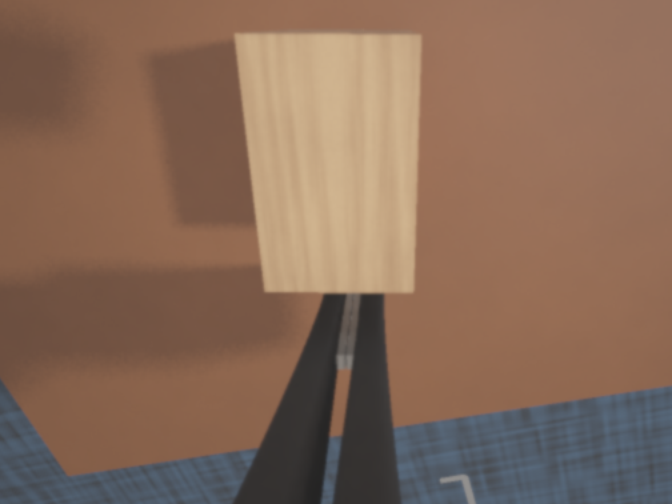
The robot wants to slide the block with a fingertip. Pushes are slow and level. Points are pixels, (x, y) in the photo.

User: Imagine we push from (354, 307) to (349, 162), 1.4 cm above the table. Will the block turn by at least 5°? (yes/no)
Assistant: no

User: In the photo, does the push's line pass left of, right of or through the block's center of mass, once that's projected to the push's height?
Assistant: Through it

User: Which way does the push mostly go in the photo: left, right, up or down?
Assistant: up
